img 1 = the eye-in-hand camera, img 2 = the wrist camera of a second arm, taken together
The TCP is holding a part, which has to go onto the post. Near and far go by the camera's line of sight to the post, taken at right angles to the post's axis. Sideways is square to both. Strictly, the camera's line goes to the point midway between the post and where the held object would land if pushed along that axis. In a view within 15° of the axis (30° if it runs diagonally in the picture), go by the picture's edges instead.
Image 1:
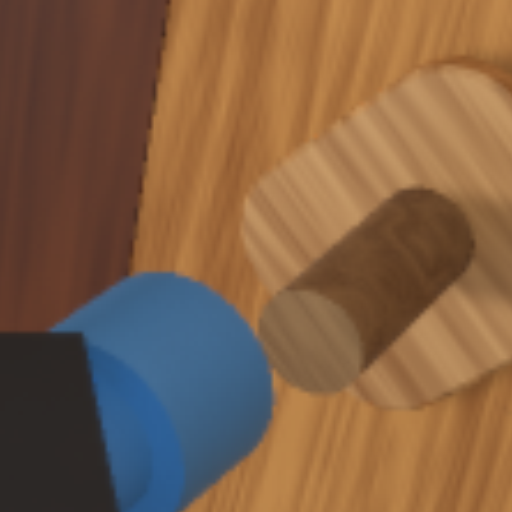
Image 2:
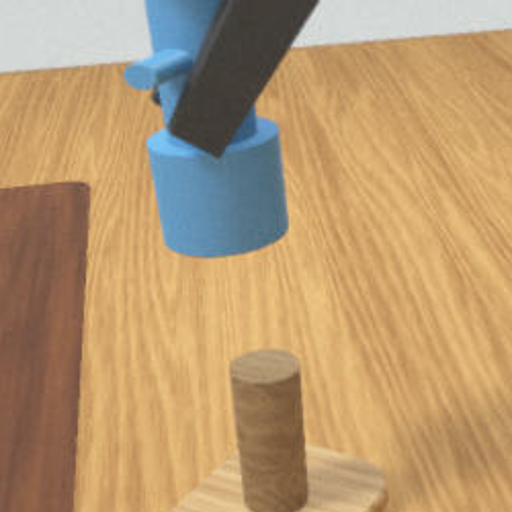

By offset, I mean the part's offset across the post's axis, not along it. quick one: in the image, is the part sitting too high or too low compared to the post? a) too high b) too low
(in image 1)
a
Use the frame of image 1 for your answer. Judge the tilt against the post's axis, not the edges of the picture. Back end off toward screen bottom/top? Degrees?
Toward screen top, 2.3°
